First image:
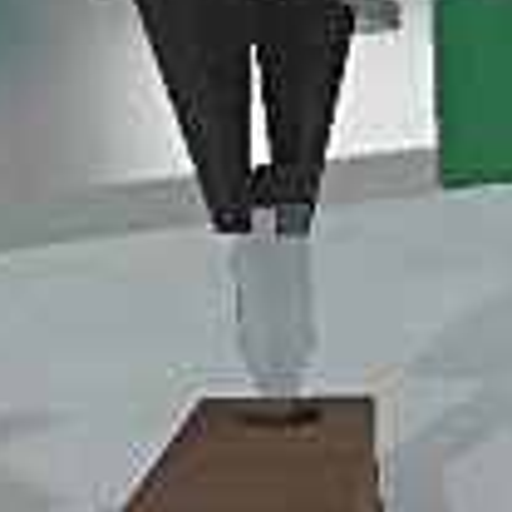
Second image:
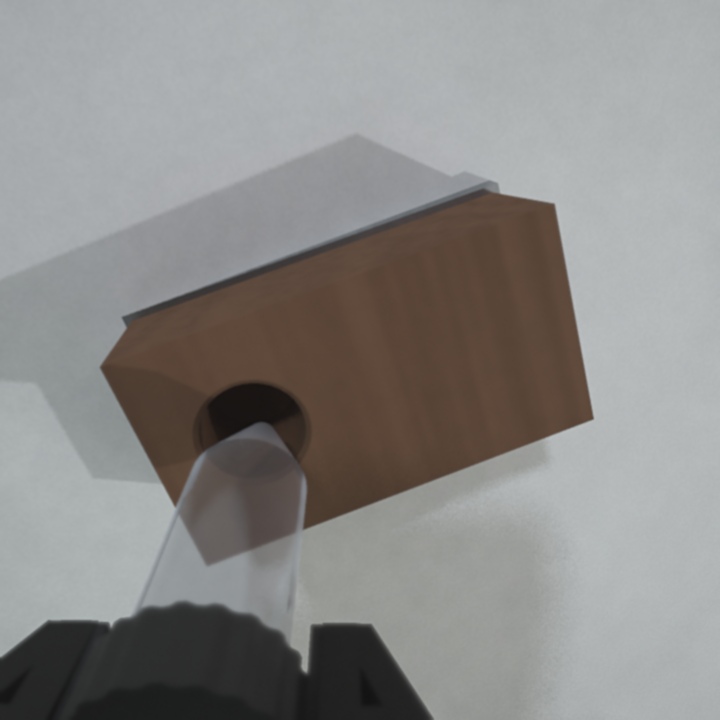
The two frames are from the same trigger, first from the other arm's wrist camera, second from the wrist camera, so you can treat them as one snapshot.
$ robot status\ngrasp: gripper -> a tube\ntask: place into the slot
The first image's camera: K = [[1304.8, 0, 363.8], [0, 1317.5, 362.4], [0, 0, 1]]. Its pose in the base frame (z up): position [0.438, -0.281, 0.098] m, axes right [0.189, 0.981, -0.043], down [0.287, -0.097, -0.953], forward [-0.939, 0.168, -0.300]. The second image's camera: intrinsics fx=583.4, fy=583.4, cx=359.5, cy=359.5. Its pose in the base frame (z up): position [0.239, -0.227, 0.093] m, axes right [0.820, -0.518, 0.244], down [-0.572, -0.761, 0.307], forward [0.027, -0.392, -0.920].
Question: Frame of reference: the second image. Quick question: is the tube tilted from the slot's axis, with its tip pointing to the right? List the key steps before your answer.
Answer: Tip at (262, 433)
30 mm back along its center line: (215, 617)
If it were straight, that would be at (267, 593)
The difference has a component of 53.5 px to the left
At about 12.03 px/mm, that's 53.5 / 12.03 = 4.4 mm
Its back end leans asin(4.4 / 30) = 8° that way, so its tip points to the right
Answer: yes

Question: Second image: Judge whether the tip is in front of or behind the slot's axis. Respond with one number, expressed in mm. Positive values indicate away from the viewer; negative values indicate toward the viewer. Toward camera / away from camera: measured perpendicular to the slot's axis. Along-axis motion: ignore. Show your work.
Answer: The second image: tip at (262, 433), slot at (253, 434)
The first image: tip at (280, 416), slot at (282, 416)
Let g be the gap along the axis, d the offset away from the second image's camera, and s the offset to the right in the second image
s ≈ 1.2 mm
In the second image it looks -0.1 mm out along the axis: 0.45 g + 0.89 d - 0.01 s = -0.1
In the first image it looks 0.1 mm out along the axis: 0.97 g + 0.12 d - 0.23 s = 0.1
Solving: g = 0.4 mm, d = -0.3 mm
Answer: -0.3

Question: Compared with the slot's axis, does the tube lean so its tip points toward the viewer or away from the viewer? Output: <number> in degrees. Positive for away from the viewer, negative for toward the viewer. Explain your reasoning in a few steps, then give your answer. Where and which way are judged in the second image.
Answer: If it were straight, the tube would be seen about 27° from end-on
It's seen about 32° from end-on
Its back end leans 32 - 27 = 5° away from the viewer, so its tip points toward the viewer
Answer: -5
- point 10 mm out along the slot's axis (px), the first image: (279, 360)
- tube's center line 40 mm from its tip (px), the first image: (267, 183)
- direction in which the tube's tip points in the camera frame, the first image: [0.05, 1.00, 0.06]
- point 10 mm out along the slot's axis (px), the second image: (253, 473)
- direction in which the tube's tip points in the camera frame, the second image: [-0.02, -0.41, 0.91]
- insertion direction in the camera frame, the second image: [-0.17, -0.34, 0.93]
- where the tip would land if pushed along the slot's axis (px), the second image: (262, 431)
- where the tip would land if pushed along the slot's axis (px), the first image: (280, 418)
